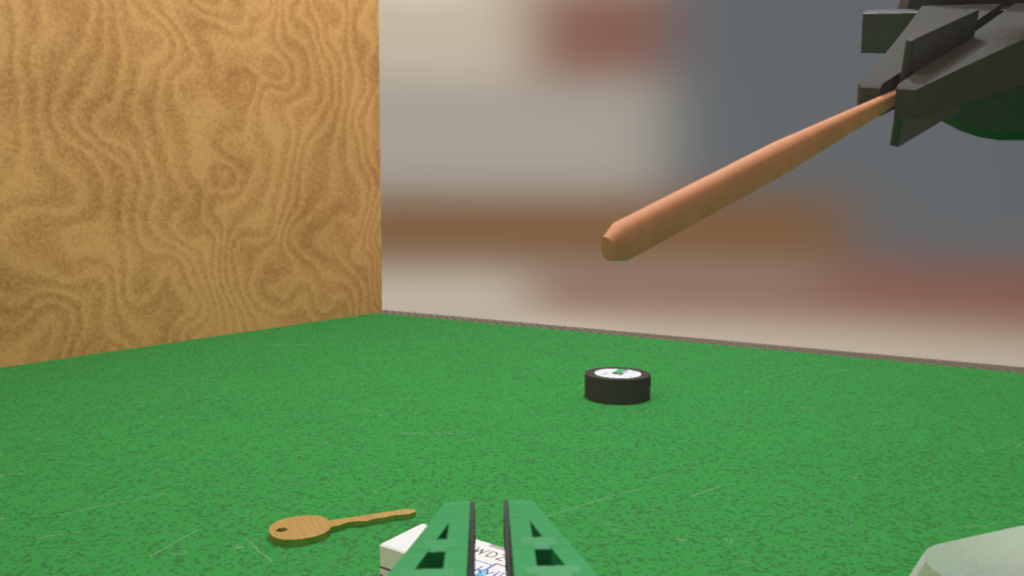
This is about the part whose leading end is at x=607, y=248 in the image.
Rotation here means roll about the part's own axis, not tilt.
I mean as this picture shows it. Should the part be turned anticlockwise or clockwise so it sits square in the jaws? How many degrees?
anticlockwise, 5°
